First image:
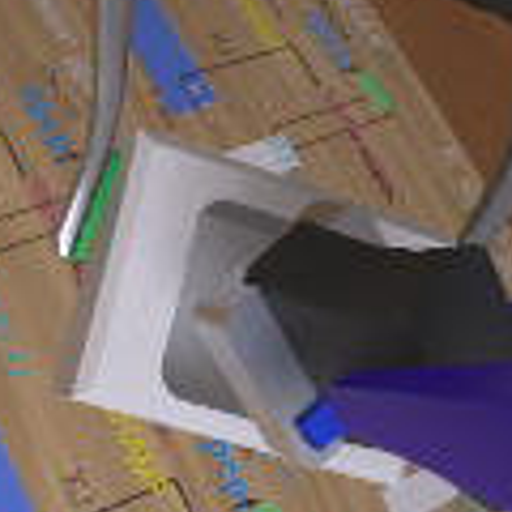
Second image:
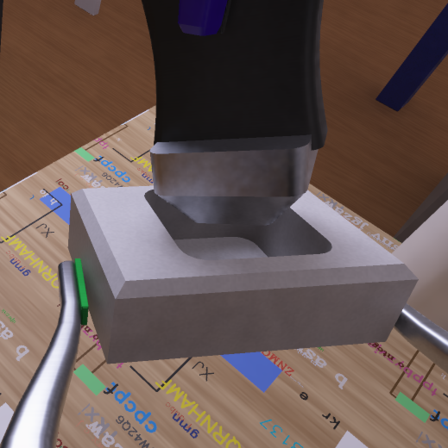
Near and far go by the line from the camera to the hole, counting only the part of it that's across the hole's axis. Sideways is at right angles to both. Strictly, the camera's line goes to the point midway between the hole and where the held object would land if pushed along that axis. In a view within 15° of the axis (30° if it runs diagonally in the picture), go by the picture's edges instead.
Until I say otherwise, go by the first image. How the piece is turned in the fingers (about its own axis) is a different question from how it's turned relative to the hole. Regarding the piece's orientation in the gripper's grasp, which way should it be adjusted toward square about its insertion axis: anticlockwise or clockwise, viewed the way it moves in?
Clockwise
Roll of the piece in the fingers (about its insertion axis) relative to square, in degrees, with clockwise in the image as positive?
-17°
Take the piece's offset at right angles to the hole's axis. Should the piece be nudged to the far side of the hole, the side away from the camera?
Yes
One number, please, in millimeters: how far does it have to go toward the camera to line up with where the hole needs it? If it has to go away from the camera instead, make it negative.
-1 mm
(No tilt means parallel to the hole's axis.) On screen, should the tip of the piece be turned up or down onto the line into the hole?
down
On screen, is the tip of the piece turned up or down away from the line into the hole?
up
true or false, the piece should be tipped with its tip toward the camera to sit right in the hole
false
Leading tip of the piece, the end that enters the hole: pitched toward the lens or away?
Toward the lens
